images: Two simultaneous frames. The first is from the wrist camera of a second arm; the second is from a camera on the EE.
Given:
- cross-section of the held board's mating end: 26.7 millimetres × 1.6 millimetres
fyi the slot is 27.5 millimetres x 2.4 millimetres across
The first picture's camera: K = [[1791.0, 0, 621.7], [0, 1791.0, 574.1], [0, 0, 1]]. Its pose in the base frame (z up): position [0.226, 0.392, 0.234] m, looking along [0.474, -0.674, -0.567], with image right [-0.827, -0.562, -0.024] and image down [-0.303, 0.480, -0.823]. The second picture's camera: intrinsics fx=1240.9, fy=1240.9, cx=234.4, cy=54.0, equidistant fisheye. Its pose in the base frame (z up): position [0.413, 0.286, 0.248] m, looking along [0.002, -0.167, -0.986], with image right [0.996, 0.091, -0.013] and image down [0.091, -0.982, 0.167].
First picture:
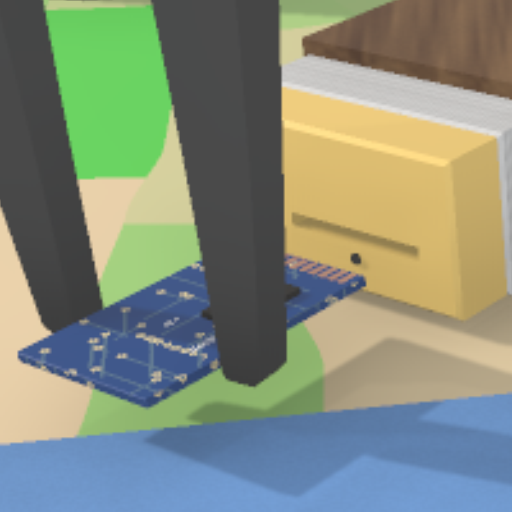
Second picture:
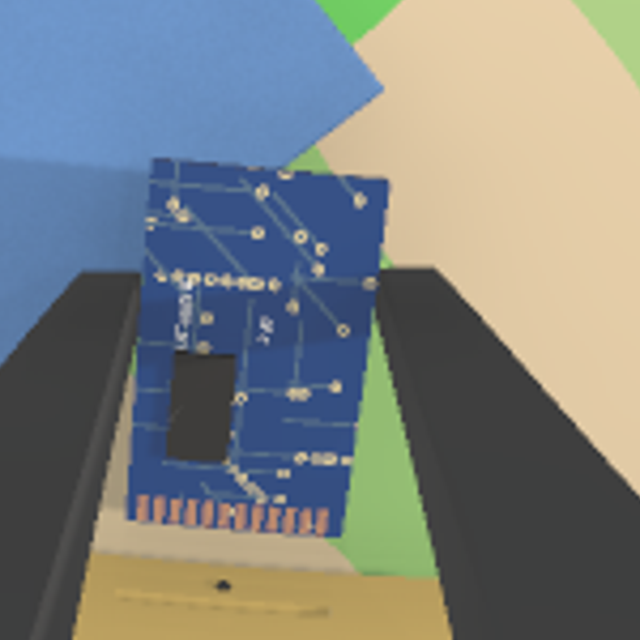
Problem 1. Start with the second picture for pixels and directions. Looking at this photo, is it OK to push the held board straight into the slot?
Yes. It's lined up and straight, so slide it straight in.
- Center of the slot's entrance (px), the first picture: [354, 236]
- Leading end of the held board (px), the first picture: [302, 261]
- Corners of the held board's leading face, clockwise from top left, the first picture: [241, 239], [365, 275], [366, 285], [242, 248]
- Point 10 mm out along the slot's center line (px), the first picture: [312, 258]
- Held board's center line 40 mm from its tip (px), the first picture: [114, 362]
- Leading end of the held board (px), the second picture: [233, 527]
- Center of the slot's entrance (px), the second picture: [222, 604]
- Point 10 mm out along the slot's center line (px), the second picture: [229, 540]
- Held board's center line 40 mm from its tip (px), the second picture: [265, 224]
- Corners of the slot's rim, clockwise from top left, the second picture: [116, 589], [329, 606], [330, 617], [114, 599]
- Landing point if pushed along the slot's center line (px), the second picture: [225, 605]
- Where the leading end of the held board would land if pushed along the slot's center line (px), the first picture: [352, 235]

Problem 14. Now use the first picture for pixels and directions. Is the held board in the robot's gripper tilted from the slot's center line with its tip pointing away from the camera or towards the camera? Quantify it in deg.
0.0 deg
